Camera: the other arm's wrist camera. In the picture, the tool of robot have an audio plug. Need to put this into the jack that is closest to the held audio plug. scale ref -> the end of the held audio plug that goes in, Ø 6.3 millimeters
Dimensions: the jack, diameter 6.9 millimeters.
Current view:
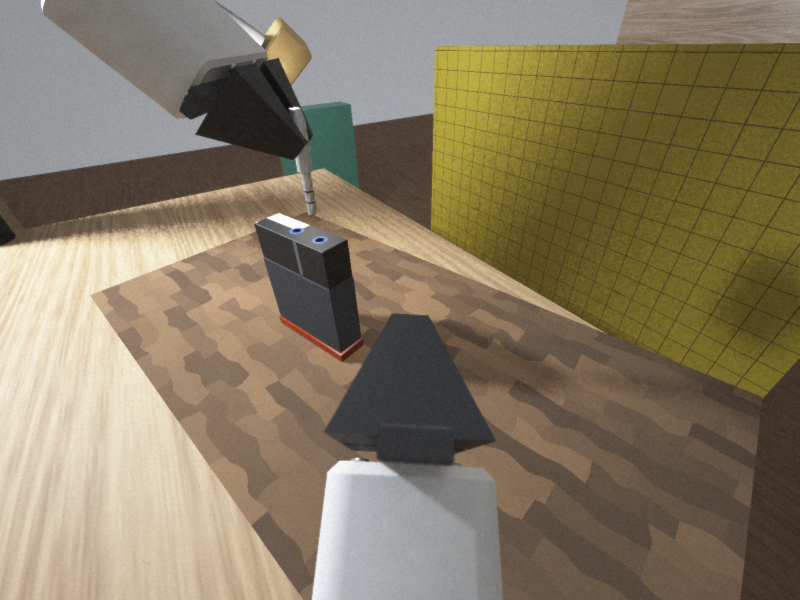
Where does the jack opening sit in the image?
[319, 240]
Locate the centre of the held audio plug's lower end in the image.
[312, 214]
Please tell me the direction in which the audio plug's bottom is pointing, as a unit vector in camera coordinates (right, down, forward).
[0.02, 0.80, 0.59]
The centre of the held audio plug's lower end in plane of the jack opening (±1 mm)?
No
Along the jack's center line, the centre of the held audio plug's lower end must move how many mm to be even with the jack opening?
18.6 mm
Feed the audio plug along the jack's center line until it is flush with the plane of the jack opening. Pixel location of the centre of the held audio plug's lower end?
[317, 238]
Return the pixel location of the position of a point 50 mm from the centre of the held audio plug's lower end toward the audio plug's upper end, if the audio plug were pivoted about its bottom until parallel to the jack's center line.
[298, 137]
